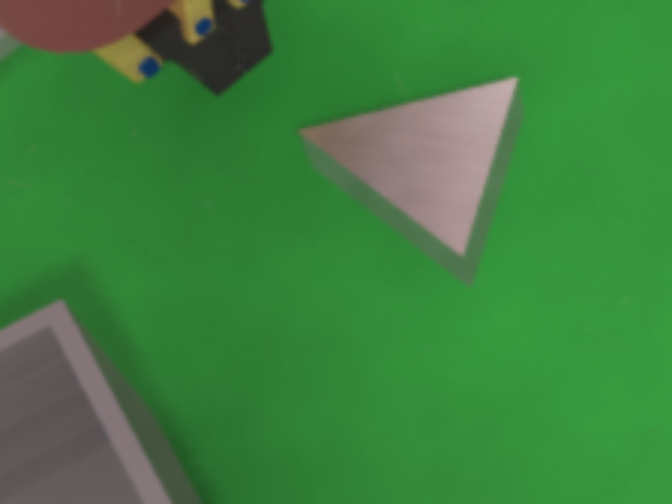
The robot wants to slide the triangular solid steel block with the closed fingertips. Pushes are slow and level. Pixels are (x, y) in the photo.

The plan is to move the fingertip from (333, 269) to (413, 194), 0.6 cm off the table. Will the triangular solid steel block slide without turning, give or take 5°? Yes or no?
Yes
